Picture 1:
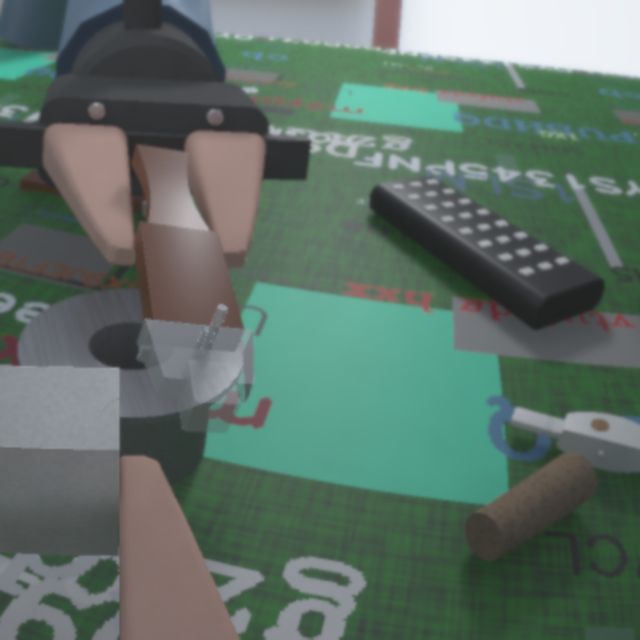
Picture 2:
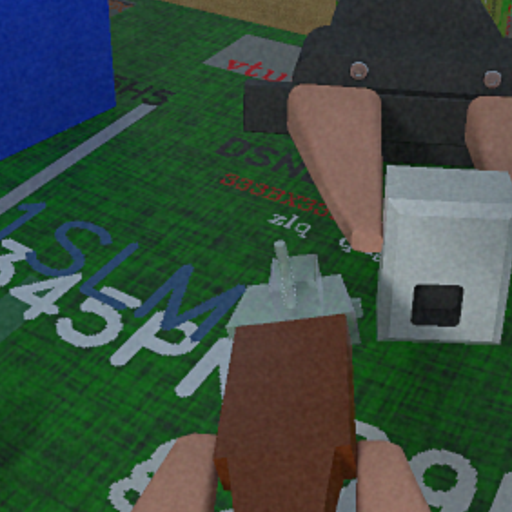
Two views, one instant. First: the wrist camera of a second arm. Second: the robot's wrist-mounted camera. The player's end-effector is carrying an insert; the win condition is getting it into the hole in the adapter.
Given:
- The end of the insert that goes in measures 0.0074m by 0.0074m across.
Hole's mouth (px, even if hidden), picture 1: (56, 439)
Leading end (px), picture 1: (211, 418)
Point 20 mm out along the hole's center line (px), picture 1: (63, 350)
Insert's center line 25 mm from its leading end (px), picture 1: (190, 310)
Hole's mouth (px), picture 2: (437, 305)
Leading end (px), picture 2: (297, 274)
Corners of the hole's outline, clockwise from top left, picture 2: (414, 283), (464, 285), (459, 327), (410, 325)
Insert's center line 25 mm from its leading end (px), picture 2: (292, 362)
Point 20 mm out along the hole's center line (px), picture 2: (446, 375)
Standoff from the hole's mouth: 0 mm
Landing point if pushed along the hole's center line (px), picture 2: (298, 273)
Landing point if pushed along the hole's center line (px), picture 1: (211, 419)
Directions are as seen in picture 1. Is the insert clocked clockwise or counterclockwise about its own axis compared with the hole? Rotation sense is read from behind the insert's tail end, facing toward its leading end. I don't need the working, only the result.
Counterclockwise
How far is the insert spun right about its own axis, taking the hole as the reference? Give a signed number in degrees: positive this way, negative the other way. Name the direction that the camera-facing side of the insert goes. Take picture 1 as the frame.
12
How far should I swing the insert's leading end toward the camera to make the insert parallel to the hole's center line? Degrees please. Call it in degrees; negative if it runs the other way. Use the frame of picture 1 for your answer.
0
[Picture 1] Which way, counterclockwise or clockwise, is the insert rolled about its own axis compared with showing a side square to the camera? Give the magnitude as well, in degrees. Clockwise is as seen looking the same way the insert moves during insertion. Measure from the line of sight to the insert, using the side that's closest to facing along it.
24 deg counterclockwise
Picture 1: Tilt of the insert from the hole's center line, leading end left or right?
Right
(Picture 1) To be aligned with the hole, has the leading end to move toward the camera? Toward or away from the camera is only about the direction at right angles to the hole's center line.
No
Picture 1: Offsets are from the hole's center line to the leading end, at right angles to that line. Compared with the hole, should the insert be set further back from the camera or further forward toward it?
Further back
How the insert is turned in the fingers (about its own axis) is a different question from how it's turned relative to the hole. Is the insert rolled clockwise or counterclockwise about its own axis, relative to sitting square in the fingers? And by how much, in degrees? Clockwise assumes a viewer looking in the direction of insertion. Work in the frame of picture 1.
9 deg counterclockwise
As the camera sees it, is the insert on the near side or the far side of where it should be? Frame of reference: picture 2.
the near side
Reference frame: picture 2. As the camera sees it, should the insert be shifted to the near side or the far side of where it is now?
the far side
